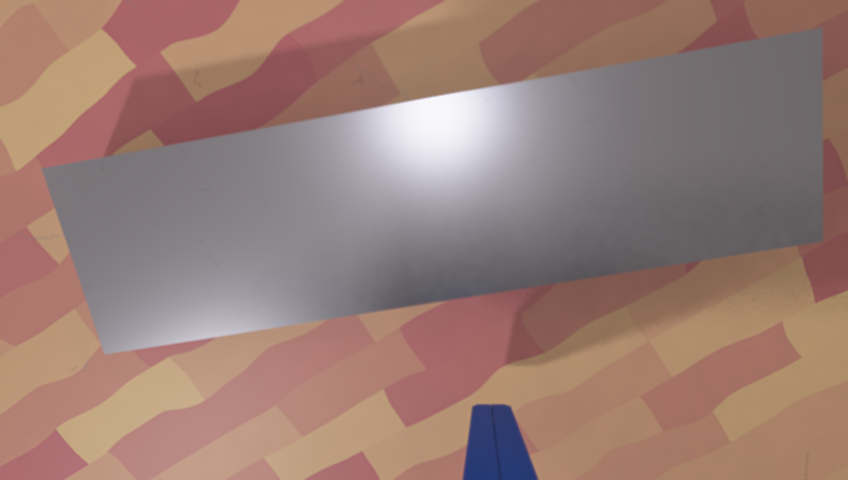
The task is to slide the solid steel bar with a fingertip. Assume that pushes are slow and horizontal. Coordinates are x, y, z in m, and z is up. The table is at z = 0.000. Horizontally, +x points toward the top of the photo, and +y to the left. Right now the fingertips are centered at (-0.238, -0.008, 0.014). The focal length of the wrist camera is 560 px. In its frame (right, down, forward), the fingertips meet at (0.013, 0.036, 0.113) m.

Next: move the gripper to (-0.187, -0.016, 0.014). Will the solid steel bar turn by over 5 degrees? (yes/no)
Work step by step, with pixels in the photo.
The push goes from (489, 418) to (539, 162).
In the photo, it goes mostly up.
The center of mass is at (432, 196).
The push's line passes right of the center of mass.
Pushing up, right of the center of mass, turns it counterclockwise.
Answer: yes

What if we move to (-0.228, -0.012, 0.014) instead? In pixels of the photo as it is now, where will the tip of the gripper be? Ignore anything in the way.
(511, 374)
